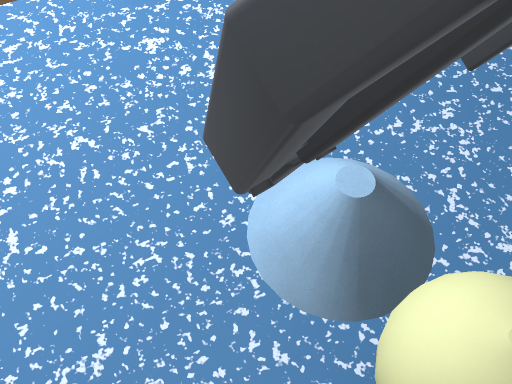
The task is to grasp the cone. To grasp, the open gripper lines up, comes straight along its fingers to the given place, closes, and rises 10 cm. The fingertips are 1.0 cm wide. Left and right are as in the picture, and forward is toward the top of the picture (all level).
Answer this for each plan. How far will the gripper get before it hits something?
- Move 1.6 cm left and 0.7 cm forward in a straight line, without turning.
All the way
